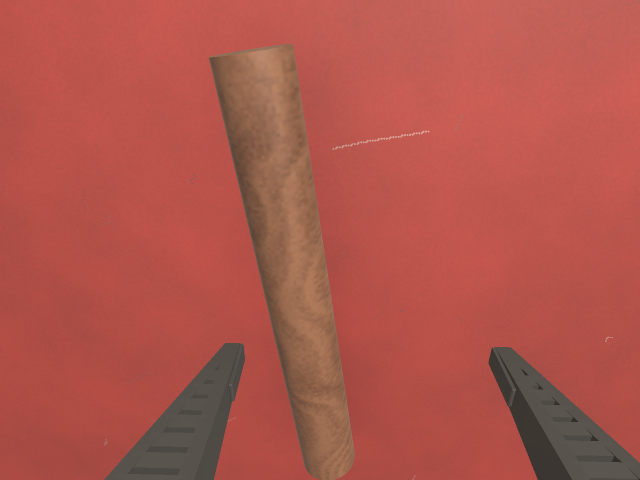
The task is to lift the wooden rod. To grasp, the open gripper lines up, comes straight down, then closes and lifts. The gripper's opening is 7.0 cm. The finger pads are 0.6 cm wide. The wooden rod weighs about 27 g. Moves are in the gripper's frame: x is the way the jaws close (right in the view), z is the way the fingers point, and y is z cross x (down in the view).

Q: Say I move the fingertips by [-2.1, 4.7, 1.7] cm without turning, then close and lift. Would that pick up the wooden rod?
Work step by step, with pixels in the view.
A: Open fingertips: [209, 415] and [396, 418]
Their height above the table: 0.8 cm
Way in: clear.
The fingers overlap it by 1.2 cm from their tips.
Width at the pads: 2.0 cm
Once gripped, the pads press on it head-on.
Weight: about 27 g
Center of mass: [299, 302], 5.4 cm horizontally from the middle of where it's gripped
The pads can hold that.
Answer: Yes
